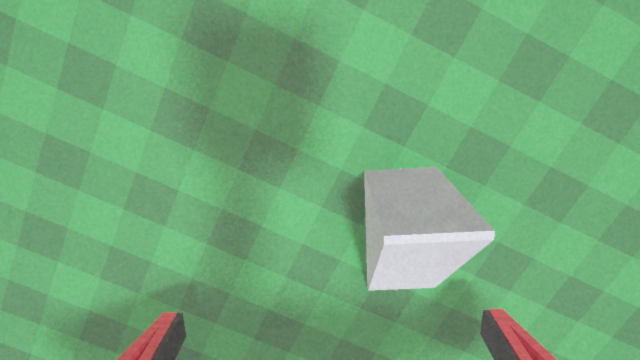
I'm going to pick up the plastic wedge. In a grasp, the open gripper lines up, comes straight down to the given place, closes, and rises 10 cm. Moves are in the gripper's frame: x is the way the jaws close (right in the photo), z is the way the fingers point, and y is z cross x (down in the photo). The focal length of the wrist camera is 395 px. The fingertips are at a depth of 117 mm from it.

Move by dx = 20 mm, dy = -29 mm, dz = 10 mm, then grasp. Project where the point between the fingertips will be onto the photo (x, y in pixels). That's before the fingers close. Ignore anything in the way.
(398, 217)

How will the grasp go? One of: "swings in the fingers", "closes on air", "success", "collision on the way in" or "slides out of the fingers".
success
